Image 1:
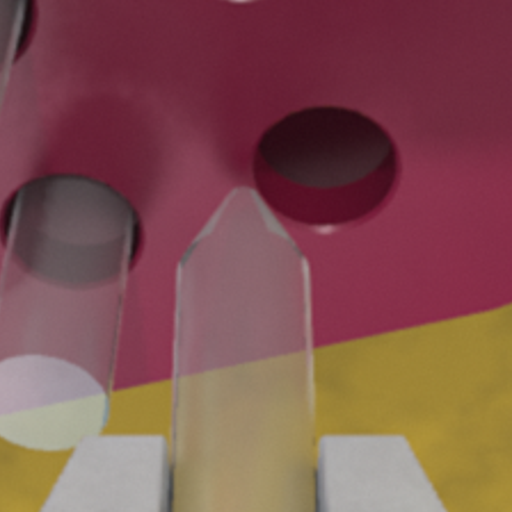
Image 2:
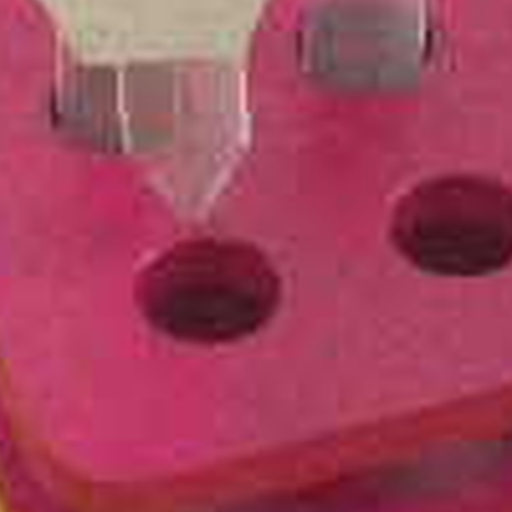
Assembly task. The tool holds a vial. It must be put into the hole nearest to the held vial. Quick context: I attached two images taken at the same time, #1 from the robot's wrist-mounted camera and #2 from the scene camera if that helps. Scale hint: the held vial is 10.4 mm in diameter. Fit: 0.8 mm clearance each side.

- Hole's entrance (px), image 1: x=324, y=171
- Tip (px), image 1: x=243, y=199
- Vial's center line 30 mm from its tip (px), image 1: x=243, y=482
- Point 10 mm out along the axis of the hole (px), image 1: x=324, y=248
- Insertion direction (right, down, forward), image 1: [0.03, -0.76, 0.65]
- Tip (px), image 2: x=192, y=209
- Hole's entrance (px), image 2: x=207, y=287
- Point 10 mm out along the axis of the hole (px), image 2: x=207, y=206
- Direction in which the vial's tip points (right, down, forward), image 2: [0.02, 0.56, 0.83]
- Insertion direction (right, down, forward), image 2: [-0.03, 0.59, 0.81]
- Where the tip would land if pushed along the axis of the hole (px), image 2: x=192, y=229
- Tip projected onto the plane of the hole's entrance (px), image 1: x=244, y=180
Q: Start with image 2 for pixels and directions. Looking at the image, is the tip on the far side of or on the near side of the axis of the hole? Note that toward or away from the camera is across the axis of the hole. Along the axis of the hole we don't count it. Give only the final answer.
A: Far side
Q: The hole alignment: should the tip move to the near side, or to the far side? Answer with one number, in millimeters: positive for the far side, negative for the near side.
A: -6.6
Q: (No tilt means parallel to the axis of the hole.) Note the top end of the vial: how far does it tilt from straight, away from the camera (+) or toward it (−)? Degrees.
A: -2°
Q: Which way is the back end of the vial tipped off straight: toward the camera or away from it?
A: The back end is tipped toward the camera.
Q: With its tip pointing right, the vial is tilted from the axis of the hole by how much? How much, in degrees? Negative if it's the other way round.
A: +3
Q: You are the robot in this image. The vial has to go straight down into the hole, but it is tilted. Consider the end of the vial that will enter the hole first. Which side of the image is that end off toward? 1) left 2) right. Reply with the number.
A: 2
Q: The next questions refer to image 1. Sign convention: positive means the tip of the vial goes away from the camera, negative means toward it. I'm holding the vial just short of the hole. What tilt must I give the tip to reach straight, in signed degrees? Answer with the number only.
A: 3
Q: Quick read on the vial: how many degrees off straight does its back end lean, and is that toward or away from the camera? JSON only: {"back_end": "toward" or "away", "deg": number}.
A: {"back_end": "away", "deg": 3}
